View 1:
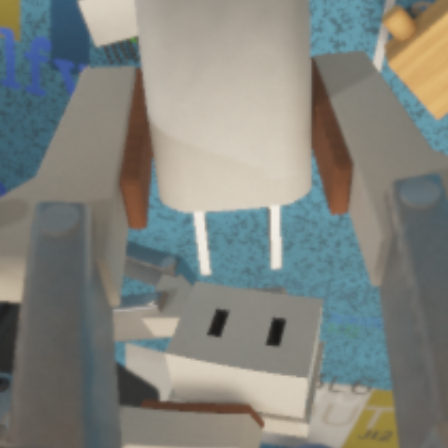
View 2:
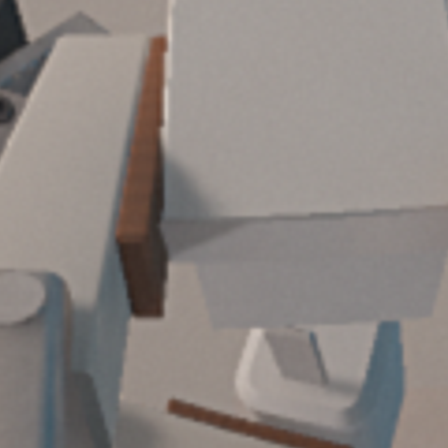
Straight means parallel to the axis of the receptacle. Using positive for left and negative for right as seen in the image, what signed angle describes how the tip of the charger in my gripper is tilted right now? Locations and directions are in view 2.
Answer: 6°
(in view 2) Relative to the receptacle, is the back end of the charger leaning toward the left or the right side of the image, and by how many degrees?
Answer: Toward the right side, 6 degrees
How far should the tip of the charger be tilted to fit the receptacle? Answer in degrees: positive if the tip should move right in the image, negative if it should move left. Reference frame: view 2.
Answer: +6°
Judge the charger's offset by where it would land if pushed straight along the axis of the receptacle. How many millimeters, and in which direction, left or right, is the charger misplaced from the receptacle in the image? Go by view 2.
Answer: 2 mm, left
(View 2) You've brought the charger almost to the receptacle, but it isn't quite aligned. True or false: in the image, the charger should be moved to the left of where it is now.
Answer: False
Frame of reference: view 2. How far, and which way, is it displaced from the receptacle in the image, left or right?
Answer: 2 mm left
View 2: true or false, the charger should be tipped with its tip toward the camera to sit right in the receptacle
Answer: true
